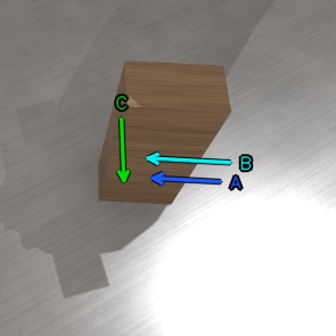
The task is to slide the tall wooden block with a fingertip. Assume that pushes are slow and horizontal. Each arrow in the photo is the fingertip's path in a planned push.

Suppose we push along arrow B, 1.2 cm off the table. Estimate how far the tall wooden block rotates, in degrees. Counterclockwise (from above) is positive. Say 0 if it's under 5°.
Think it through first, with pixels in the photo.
The push goes from [229, 162] to [148, 158].
In the photo, it goes mostly left.
The center of mass is at [151, 143]. Projected to the push's height, it's at [138, 172].
The push's line passes above the center of mass.
Pushing left, above the center of mass, turns it counterclockwise.
Answer: 21
